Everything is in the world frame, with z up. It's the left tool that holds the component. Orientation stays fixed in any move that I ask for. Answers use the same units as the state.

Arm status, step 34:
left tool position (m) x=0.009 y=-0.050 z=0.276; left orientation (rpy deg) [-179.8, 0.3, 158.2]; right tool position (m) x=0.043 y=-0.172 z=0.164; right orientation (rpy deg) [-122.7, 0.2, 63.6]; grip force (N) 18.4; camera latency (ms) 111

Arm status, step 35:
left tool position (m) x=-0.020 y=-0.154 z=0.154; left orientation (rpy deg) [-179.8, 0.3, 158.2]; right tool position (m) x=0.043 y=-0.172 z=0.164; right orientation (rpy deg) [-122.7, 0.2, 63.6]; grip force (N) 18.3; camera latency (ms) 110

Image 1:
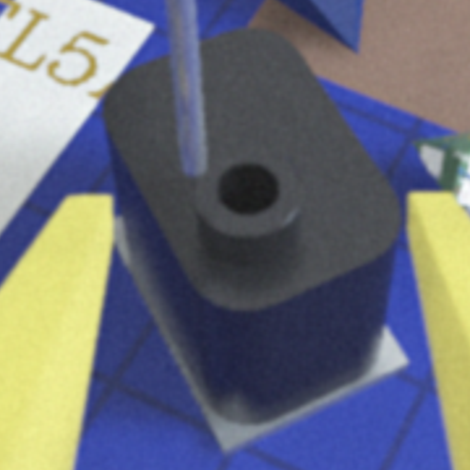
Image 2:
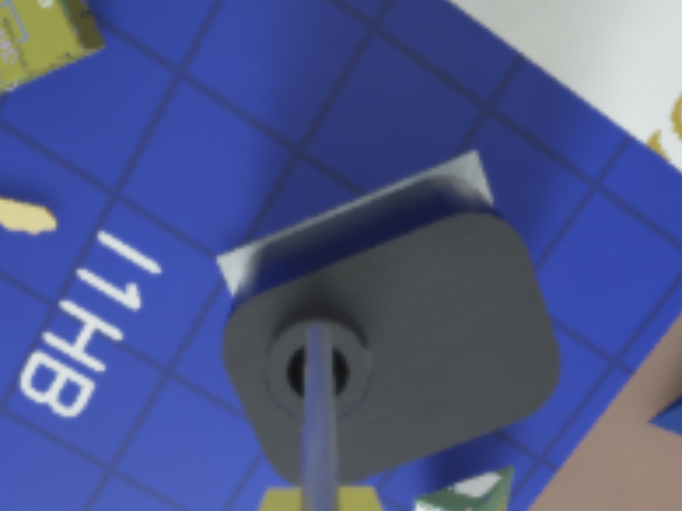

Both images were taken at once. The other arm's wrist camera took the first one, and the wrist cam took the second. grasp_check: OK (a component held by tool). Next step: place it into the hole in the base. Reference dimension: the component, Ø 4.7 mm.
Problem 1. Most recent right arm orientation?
[-122.7, 0.2, 63.6]

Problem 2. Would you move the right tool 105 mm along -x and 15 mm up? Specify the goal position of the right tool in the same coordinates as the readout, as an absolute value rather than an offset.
x=-0.062 y=-0.172 z=0.179
